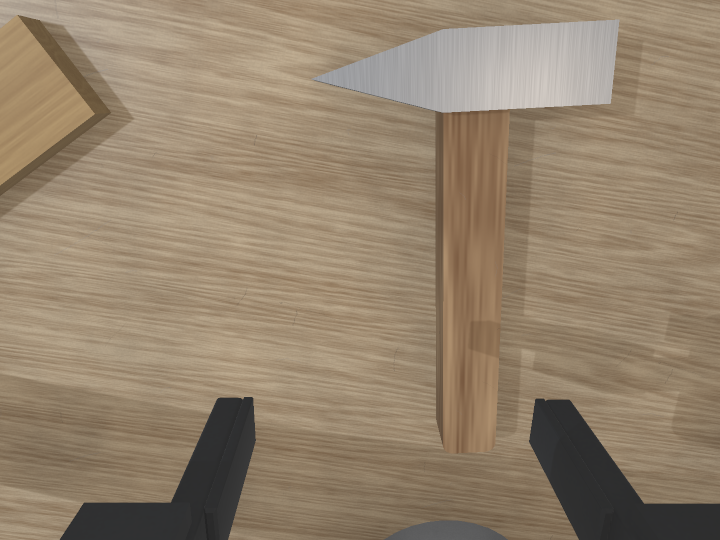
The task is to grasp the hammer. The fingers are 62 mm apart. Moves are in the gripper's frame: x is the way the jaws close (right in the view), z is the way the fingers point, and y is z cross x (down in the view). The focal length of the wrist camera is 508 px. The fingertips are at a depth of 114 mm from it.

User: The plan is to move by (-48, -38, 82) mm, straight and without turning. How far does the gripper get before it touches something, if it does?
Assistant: All the way
